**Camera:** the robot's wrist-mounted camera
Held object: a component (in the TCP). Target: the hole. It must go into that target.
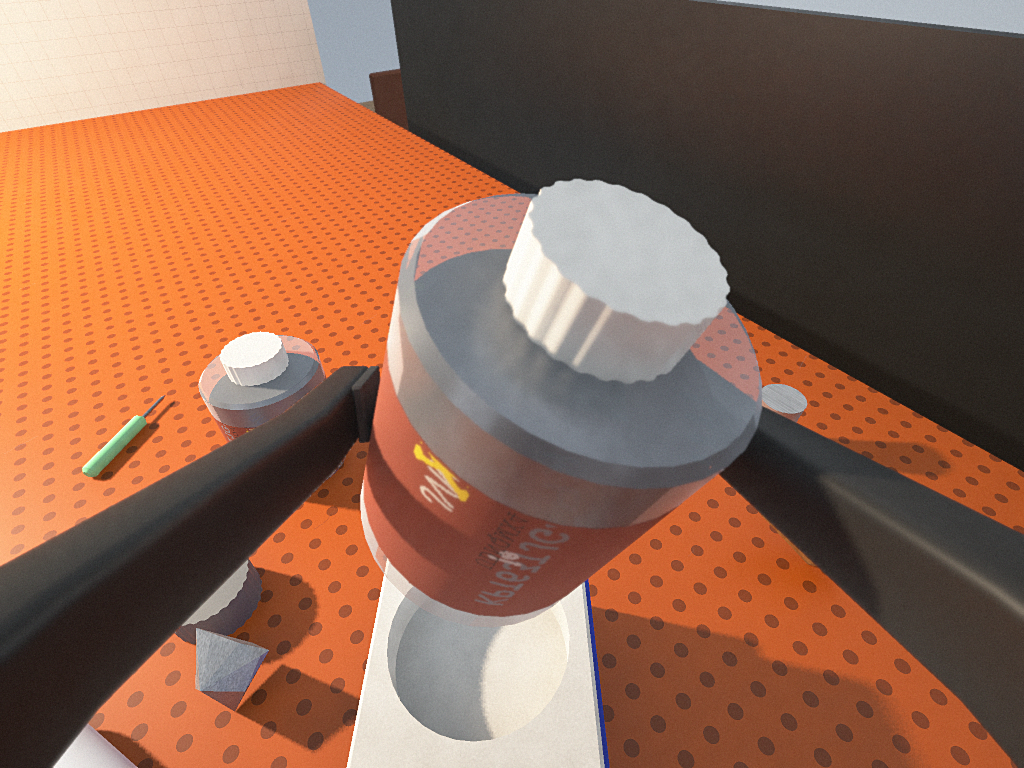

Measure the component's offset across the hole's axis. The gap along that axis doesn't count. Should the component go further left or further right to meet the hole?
left
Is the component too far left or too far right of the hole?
right
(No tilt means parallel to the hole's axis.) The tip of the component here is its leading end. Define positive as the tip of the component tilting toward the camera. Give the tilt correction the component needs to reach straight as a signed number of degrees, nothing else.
13
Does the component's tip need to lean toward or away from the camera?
It needs to lean toward the camera.
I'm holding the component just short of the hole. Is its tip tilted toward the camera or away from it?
Away from the camera.
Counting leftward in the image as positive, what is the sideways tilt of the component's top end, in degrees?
-16°
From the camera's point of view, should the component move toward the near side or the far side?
Toward the near side.
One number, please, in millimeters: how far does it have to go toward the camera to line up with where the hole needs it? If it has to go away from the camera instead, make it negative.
+2.6 mm
